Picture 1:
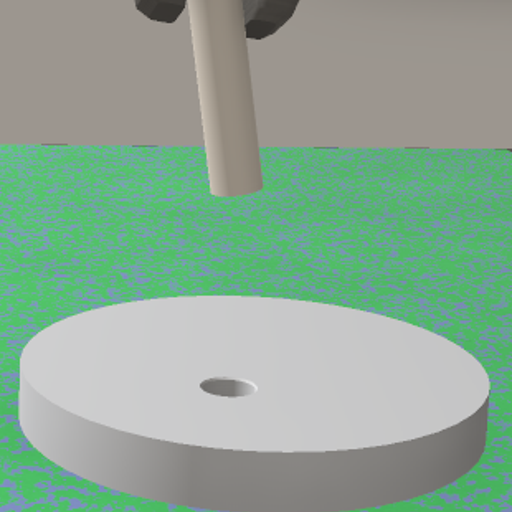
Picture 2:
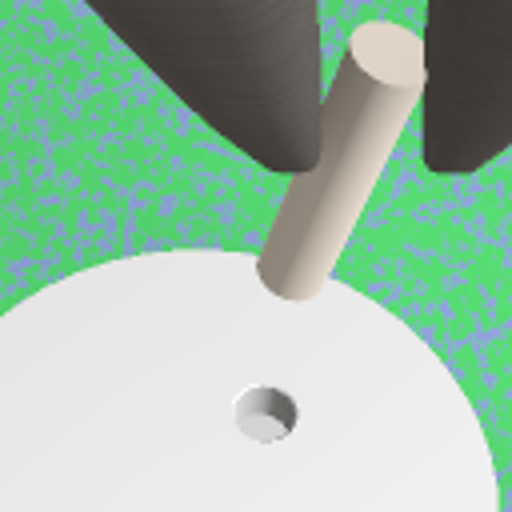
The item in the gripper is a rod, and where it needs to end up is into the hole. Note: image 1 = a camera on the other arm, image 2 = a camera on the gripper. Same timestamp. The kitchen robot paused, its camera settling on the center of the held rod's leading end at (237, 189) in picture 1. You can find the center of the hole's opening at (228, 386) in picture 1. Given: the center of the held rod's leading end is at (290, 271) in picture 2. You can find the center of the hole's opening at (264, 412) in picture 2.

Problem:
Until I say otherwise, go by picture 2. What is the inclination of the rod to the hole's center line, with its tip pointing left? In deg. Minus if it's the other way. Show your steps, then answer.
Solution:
Tip at (290, 271)
30 mm back along its center line: (360, 121)
If it were straight, that would be at (318, 116)
The difference has a component of 41.9 px right
At about 8.8 px/mm, that's 41.9 / 8.8 = 4.8 mm
Its top leans asin(4.8 / 30) = 9° that way, so its tip points left
Answer: 9

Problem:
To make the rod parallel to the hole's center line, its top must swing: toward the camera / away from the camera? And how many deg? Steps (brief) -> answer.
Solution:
If it were straight, the rod would be seen about 37° from end-on
It's seen about 39° from end-on
Its top leans 39 - 37 = 2° away from the camera, so its tip points toward the camera
Answer: 2° toward

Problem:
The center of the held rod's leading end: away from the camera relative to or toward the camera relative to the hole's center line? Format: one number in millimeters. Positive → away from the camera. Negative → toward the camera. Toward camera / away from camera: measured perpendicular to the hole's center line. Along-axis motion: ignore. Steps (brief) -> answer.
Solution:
Picture 2: tip at (290, 271), hole at (264, 412)
Picture 1: tip at (237, 189), hole at (228, 386)
Let g be the gap along the axis, d the offset away from picture 2's camera, and s the offset to the right in picture 2
s ≈ 0.1 mm
In picture 2 it looks 19.1 mm out along the axis: 0.5 g + 0.86 d = 19.1
In picture 1 it looks 34.3 mm out along the axis: 0.94 g - 0.33 d - 0.02 s = 34.3
Solving: g = 36.8 mm, d = 0.8 mm
Answer: 0.8

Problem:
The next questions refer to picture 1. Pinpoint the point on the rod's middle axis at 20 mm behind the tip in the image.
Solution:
(224, 79)

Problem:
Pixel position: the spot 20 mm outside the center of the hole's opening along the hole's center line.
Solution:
(233, 279)

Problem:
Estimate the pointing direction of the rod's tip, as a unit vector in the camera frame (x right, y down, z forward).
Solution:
[0.12, 0.98, 0.17]

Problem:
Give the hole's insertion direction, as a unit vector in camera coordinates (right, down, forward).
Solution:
[-0.04, 0.99, 0.13]

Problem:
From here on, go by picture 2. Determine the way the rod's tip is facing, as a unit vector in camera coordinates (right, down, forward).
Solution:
[-0.32, 0.49, 0.81]

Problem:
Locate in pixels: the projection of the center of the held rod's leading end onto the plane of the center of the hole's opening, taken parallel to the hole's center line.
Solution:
(266, 408)

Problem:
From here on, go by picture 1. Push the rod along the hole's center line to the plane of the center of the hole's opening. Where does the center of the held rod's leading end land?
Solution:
(228, 388)
